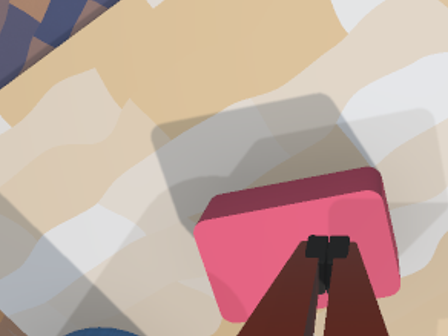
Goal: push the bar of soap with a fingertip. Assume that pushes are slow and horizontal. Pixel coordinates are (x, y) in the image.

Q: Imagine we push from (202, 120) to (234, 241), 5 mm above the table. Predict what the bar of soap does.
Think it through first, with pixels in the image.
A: In the image, it goes mostly down.
The center of mass is at (302, 244). Projected to the push's height, it's at (303, 235).
The push's line passes left of the center of mass.
Pushing down, left of the center of mass, turns it counterclockwise.
Answer: It slides, and turns counterclockwise by about 30° (seen from above).
